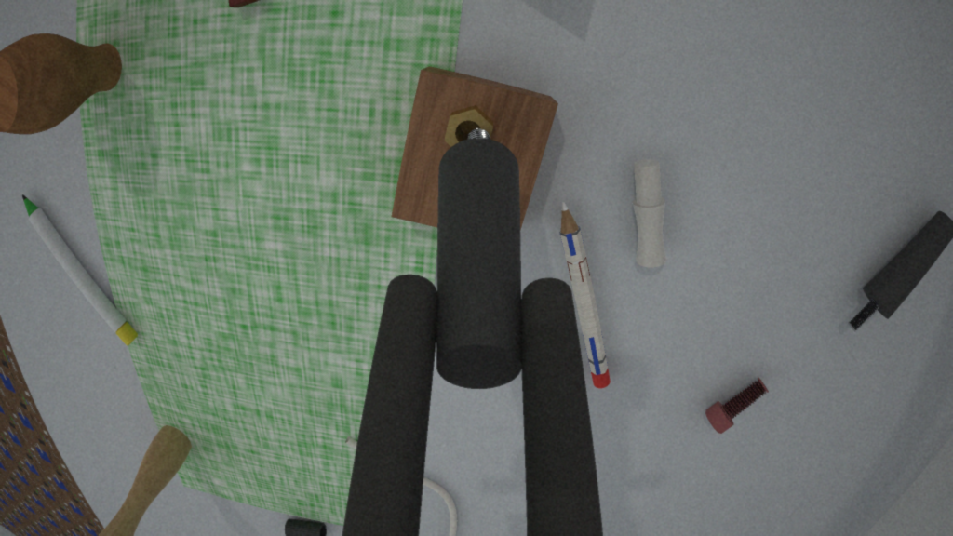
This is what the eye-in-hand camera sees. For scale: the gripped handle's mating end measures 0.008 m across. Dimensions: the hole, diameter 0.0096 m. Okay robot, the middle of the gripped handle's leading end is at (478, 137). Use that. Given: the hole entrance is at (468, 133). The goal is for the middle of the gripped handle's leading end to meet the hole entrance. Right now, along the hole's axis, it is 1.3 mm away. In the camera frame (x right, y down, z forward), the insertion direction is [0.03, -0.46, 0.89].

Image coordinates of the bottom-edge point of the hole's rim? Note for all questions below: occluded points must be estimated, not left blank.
(468, 146)

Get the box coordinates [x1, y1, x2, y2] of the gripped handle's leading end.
[468, 128, 489, 146]

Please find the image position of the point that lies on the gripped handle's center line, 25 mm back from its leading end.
(478, 178)

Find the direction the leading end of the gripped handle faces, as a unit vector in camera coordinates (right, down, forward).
[0.00, -0.72, 0.69]

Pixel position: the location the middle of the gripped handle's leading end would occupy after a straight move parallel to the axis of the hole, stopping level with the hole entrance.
(478, 136)

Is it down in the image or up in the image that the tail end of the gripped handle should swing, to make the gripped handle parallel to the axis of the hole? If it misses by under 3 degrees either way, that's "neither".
up

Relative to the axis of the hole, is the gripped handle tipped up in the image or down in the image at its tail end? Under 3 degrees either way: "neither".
down

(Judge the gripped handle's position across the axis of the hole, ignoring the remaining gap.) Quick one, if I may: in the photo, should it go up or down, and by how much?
Up, 1 mm

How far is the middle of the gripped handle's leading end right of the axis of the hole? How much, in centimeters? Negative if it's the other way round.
+0.4

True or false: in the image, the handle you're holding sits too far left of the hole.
False

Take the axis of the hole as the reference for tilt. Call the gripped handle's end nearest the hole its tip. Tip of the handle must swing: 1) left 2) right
2

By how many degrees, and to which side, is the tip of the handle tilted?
2° to the left
